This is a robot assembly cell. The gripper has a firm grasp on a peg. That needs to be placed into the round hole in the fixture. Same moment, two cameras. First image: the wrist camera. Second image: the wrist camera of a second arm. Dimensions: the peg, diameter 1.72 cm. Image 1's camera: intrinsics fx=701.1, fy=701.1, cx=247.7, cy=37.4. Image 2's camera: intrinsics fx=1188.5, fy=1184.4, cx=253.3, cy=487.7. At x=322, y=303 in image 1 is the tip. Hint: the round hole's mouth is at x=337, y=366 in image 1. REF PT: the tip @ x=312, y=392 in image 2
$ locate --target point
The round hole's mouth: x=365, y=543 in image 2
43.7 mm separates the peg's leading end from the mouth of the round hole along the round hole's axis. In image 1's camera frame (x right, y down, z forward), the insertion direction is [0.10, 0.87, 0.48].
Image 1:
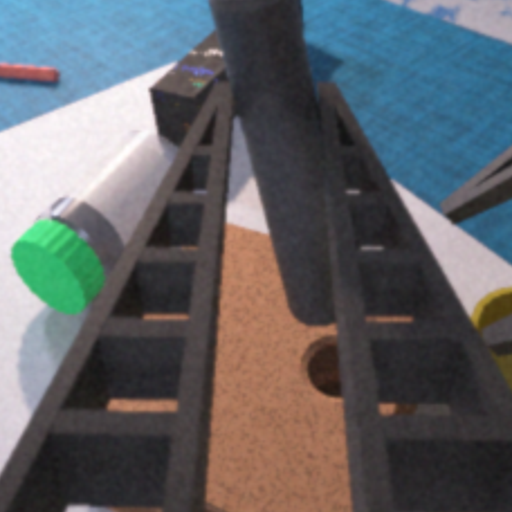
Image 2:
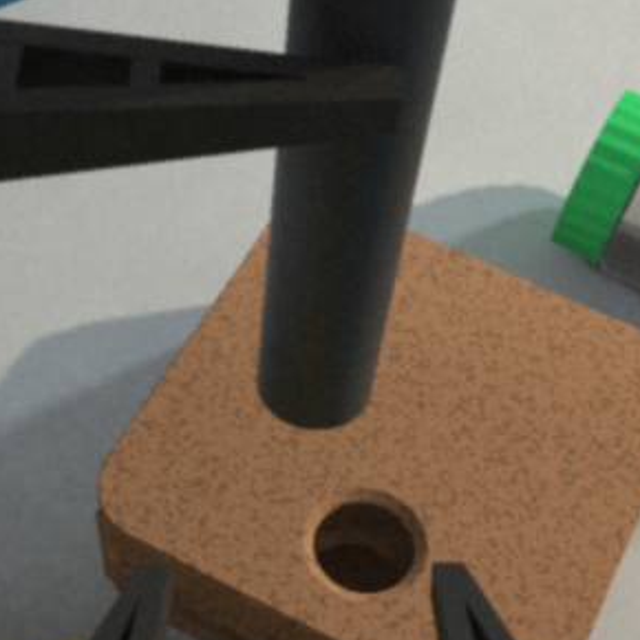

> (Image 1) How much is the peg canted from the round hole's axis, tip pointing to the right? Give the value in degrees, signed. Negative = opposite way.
6.2
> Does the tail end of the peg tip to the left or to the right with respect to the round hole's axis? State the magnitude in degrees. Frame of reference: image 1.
6.2 deg left
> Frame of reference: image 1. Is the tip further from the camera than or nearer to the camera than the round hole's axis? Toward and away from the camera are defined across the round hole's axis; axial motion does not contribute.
nearer
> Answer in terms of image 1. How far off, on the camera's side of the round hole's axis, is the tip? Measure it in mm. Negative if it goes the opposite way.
13.6
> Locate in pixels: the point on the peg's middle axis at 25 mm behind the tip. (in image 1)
x=305, y=232
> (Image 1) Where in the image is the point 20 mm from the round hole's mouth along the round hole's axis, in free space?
x=335, y=321
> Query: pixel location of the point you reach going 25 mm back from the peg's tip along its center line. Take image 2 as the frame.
x=330, y=274
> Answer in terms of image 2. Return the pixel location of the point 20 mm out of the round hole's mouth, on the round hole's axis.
x=380, y=492
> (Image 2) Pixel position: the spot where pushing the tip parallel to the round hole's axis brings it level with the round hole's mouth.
x=290, y=521
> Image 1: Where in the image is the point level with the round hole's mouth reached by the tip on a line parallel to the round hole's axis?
x=329, y=409
